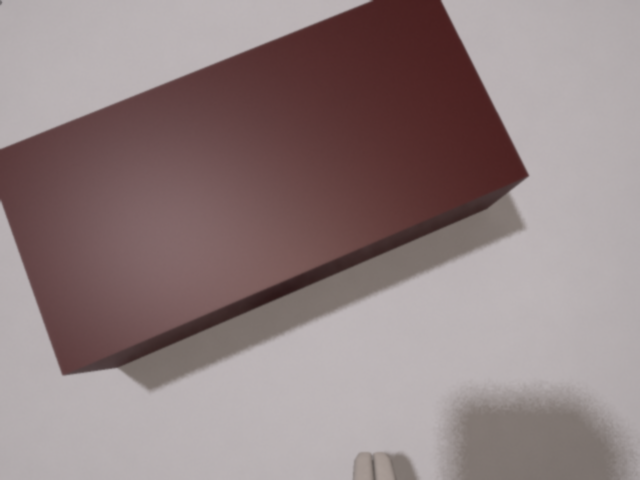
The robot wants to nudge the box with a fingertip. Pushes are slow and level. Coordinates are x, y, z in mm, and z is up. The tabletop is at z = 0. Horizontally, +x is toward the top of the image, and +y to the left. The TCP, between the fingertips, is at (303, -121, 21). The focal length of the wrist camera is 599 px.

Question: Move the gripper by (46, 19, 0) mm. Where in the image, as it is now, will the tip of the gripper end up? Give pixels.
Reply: (277, 221)

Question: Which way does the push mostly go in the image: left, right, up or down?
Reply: up

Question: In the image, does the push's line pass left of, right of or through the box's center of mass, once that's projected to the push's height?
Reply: Through it

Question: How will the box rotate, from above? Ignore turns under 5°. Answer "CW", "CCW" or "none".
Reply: none

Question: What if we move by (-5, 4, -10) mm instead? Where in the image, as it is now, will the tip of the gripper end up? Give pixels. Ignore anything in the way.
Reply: (349, 472)

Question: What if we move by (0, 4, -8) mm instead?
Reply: (347, 449)
